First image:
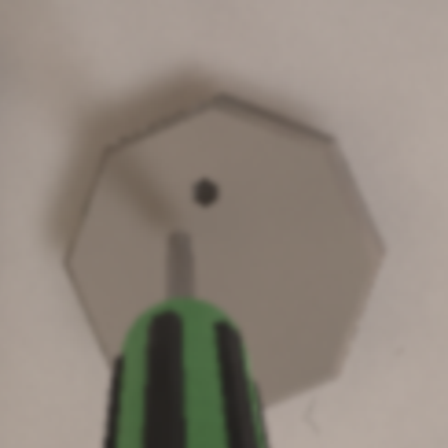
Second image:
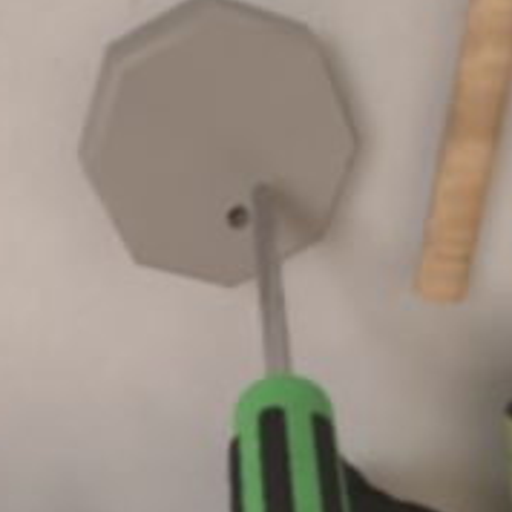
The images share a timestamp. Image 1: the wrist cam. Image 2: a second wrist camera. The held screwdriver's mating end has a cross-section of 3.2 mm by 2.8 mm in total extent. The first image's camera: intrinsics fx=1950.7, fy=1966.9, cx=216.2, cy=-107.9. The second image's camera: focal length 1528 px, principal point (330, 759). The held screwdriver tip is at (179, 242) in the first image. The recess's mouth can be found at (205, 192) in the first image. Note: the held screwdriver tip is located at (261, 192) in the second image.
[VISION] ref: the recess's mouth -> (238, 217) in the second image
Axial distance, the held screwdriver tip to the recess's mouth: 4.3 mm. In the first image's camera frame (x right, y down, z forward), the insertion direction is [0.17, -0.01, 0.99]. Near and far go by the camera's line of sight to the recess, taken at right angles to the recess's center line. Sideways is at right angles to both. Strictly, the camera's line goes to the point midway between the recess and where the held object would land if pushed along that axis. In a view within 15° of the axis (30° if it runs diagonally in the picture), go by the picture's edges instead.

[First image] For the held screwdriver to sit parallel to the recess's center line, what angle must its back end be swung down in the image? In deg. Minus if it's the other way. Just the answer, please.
0

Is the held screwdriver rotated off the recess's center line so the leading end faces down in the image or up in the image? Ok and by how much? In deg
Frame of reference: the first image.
0°

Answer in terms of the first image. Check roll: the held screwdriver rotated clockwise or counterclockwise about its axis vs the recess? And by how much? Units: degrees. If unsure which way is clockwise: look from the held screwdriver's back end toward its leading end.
Hard to tell from this view: somewhere between 19° clockwise and 12° counterclockwise. I'd look again from closer, or from another side.

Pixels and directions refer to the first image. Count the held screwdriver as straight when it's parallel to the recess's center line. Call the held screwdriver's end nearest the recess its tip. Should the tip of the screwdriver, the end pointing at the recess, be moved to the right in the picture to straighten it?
Yes

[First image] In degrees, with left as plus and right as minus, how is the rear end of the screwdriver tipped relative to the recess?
-11°

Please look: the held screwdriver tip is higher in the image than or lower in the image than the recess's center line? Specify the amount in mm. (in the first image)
Lower, 5 mm

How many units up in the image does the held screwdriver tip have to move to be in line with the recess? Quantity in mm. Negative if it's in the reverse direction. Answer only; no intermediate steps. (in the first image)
5
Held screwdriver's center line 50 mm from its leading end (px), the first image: (183, 339)
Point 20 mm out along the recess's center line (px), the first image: (173, 221)
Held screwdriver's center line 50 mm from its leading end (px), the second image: (279, 378)
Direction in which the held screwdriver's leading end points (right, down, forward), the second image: [-0.07, -0.69, 0.72]
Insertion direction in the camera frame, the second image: [-0.27, -0.67, 0.69]
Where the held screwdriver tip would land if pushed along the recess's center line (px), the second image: (254, 179)
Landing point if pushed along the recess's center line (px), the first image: (186, 236)
